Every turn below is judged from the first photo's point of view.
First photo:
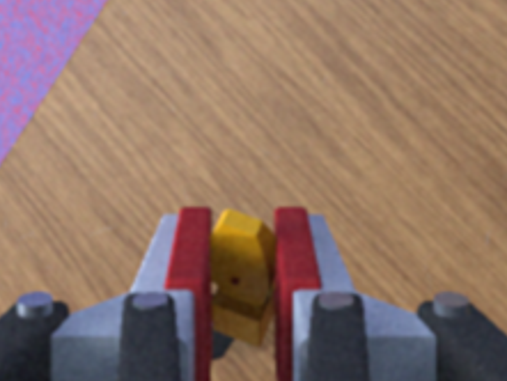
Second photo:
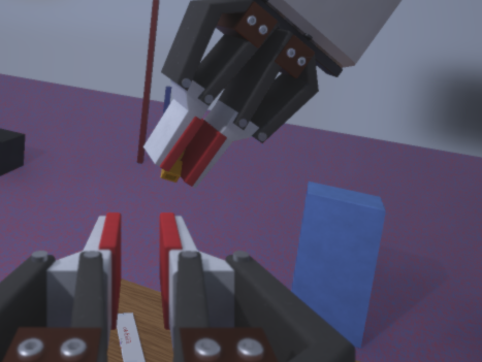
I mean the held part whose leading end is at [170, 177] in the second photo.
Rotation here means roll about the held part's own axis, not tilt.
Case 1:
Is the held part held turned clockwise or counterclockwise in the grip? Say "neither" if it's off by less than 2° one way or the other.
Clockwise
